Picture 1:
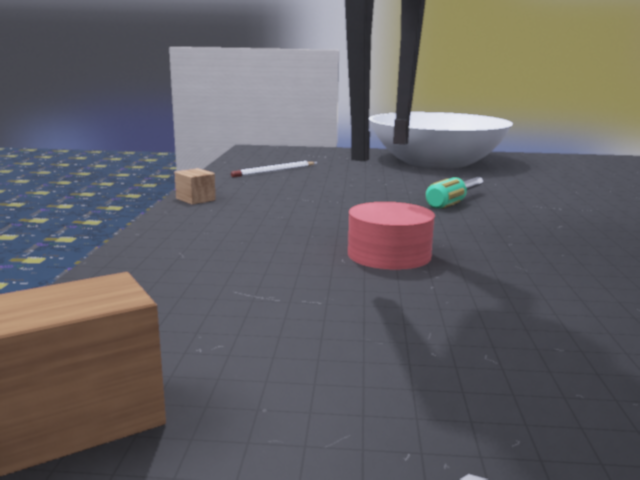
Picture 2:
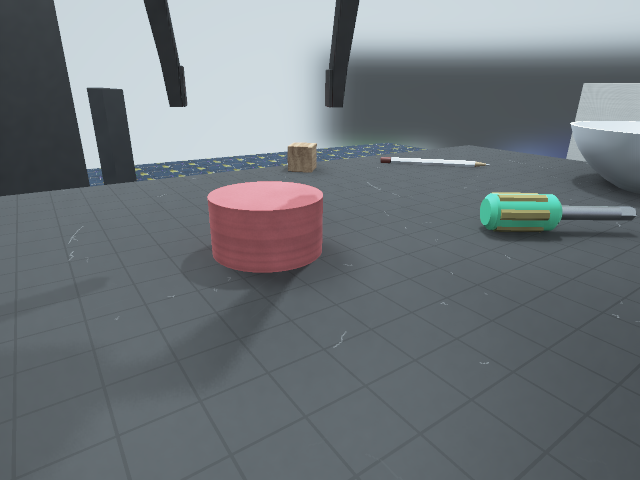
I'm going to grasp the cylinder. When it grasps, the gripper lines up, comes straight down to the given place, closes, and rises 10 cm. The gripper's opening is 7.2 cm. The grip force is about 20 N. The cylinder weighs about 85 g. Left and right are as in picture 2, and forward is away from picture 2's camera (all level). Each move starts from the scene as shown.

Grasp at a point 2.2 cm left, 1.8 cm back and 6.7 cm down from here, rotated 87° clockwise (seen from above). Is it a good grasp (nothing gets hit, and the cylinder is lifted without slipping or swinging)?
No

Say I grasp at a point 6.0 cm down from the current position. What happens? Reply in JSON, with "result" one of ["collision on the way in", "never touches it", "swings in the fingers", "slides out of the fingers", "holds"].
{"result": "holds"}

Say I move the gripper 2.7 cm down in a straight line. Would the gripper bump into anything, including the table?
No.

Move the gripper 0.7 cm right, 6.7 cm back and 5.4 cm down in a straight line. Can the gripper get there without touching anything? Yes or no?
Yes

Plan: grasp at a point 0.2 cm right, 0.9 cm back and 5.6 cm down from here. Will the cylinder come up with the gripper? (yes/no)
yes

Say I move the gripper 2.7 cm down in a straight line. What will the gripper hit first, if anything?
Nothing
